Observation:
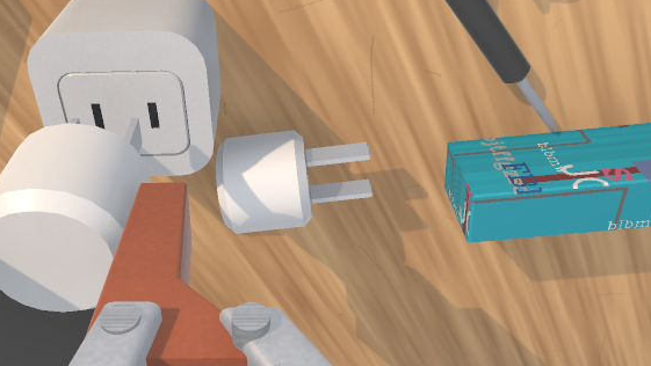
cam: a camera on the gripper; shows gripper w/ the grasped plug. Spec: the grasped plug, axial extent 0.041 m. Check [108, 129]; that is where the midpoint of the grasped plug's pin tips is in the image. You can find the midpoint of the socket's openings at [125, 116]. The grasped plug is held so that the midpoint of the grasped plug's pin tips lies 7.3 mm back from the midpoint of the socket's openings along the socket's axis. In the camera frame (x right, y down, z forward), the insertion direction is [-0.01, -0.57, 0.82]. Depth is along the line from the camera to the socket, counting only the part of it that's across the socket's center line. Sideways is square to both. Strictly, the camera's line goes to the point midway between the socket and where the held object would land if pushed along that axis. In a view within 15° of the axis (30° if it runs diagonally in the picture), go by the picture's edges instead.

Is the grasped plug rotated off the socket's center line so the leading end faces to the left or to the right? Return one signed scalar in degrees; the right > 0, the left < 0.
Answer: 0

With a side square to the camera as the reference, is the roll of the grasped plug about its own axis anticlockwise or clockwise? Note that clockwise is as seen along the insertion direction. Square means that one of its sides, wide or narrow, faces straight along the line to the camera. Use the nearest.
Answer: anticlockwise
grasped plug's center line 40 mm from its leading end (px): [51, 260]
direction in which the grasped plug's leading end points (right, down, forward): [-0.01, -0.57, 0.82]
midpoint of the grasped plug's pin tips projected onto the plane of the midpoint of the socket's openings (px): [115, 112]
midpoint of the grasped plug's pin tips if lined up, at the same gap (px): [119, 133]
